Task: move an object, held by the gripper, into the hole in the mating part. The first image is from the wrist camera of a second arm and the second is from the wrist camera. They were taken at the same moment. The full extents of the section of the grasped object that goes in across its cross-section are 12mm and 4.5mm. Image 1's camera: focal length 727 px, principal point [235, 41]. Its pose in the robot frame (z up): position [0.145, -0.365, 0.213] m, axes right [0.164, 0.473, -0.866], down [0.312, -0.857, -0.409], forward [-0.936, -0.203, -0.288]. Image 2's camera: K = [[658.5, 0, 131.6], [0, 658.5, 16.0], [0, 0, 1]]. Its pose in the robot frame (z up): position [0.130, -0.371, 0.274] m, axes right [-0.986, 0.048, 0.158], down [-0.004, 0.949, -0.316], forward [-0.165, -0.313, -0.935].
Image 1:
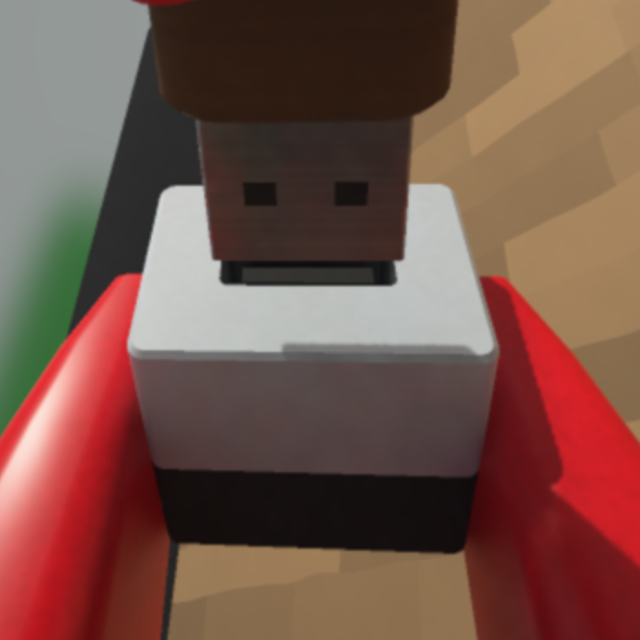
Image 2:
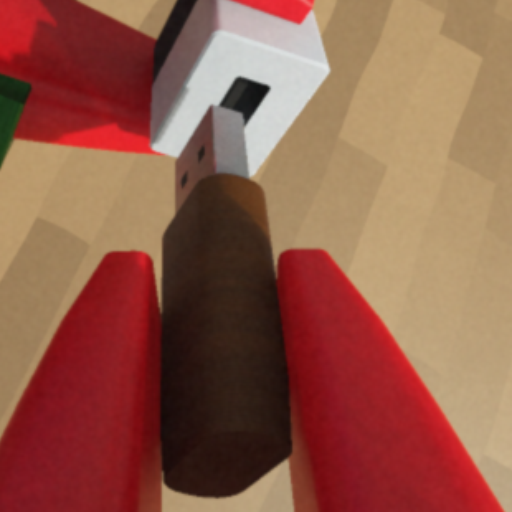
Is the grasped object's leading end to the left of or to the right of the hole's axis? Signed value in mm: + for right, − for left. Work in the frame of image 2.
-3.9
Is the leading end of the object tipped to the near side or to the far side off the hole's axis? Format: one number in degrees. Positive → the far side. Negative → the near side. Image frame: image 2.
0
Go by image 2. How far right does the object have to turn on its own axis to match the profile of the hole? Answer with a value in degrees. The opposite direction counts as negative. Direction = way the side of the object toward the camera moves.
0
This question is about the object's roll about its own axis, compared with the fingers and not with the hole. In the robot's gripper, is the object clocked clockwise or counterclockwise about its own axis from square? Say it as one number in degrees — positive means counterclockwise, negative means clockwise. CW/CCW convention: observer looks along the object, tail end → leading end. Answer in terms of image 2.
-26
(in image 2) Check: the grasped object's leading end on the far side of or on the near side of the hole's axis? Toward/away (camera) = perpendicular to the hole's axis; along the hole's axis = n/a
near side
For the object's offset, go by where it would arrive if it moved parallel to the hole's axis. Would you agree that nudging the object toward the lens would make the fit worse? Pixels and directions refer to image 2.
Yes
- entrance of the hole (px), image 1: [306, 258]
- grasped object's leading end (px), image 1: [306, 237]
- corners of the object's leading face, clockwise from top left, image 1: [217, 213], [395, 212], [405, 264], [211, 263]
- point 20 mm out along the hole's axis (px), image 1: [300, 21]
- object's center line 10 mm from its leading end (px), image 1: [303, 111]
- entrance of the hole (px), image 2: [234, 112]
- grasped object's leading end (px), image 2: [207, 137]
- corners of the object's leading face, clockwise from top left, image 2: [210, 102], [243, 112], [204, 170], [174, 161]
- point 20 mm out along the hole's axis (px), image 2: [246, 235]
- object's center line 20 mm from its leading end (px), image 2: [214, 277]
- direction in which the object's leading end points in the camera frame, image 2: [0.05, -0.59, 0.80]
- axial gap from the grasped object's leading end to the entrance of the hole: 6.5 mm
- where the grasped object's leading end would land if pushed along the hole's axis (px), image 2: [205, 103]
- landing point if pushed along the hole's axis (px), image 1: [308, 305]
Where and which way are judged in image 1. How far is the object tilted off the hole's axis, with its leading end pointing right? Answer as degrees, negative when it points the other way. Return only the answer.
0
